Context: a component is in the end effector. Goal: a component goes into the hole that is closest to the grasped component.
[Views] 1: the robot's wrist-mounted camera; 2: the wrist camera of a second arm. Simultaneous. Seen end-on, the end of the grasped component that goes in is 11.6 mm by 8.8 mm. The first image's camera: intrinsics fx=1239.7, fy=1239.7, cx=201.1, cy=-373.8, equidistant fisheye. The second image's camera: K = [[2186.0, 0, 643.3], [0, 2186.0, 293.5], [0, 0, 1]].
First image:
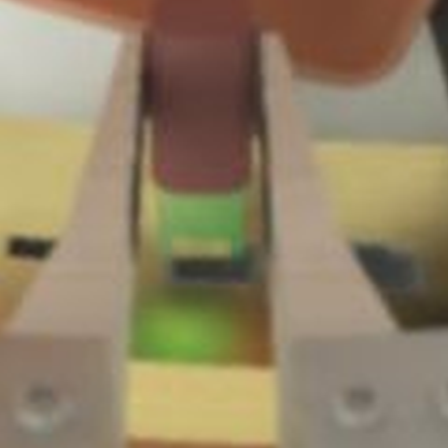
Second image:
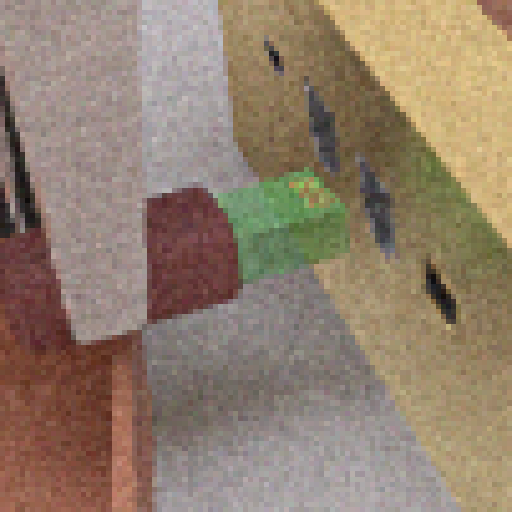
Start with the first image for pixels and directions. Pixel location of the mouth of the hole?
(214, 264)
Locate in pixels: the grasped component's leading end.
(201, 241)
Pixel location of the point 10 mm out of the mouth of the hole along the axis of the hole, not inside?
(222, 218)
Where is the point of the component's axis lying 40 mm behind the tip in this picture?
(201, 22)
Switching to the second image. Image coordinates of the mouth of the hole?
(377, 203)
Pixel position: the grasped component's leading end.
(330, 210)
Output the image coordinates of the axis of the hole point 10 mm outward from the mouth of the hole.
(303, 219)
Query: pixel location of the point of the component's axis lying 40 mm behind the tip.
(24, 295)
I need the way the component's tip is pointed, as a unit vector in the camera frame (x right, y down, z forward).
[0.86, -0.27, 0.42]
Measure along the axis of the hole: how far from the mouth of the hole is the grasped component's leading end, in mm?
7 mm
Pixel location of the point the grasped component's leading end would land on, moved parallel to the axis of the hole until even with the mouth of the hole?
(382, 199)
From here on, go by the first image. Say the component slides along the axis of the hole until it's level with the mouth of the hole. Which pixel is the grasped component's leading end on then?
(196, 272)
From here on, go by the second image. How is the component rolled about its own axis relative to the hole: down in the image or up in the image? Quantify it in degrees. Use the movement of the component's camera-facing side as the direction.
Down, 0.5°
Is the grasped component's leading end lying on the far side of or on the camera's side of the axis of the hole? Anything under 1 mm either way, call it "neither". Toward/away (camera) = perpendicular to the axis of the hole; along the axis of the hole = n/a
Camera's side
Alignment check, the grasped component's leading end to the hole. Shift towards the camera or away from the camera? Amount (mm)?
Away, 3 mm
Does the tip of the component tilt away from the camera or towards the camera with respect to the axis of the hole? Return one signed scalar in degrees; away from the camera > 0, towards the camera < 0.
5.4
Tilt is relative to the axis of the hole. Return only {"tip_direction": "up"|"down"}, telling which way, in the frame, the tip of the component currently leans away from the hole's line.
{"tip_direction": "up"}
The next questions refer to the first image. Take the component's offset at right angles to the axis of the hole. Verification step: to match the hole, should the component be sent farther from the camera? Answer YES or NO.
YES
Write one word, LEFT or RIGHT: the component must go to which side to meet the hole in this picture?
RIGHT
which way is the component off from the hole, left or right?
left
